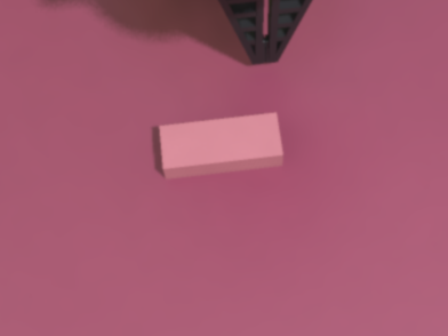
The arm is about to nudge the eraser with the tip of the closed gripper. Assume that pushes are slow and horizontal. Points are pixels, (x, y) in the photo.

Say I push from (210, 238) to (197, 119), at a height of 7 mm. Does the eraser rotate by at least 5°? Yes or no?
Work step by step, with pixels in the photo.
In the photo, it goes mostly up.
The center of mass is at (221, 145).
The push's line passes left of the center of mass.
Pushing up, left of the center of mass, turns it clockwise.
Answer: Yes
